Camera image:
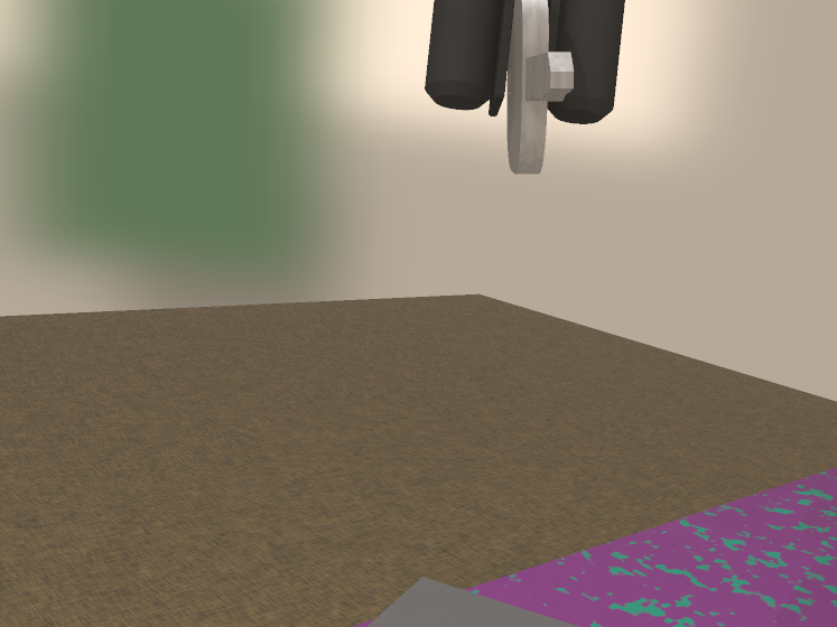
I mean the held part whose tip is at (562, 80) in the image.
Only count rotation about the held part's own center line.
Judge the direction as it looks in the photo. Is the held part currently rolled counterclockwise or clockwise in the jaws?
Counterclockwise
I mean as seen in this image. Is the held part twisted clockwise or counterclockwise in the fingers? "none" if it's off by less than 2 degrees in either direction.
Counterclockwise
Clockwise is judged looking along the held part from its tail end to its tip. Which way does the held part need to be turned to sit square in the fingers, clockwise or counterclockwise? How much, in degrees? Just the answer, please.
Counterclockwise, 7 degrees
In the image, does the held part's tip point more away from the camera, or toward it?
Toward
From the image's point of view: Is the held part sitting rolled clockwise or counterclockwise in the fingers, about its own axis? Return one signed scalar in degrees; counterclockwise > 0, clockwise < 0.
7
